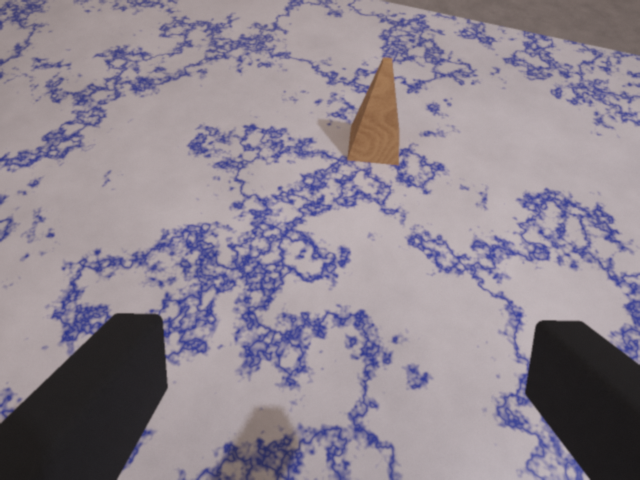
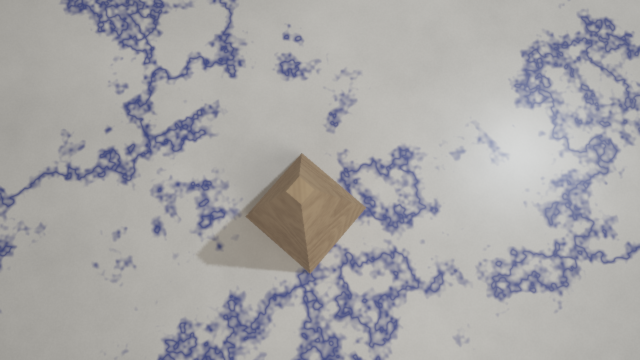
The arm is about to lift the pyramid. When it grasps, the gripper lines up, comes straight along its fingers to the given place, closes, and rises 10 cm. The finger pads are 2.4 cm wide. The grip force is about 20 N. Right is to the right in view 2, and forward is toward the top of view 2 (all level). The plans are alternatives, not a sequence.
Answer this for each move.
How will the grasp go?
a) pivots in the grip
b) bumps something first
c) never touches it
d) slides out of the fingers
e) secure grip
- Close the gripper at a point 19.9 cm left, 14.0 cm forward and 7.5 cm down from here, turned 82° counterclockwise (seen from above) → c
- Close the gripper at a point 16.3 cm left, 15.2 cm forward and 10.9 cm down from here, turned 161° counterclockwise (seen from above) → e
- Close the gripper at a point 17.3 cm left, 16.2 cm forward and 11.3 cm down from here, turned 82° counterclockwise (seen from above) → e
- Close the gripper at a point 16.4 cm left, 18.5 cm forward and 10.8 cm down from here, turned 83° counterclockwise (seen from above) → c
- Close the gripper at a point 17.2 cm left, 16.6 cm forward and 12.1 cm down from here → e
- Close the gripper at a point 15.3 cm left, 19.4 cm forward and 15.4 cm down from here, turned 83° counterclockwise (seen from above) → b
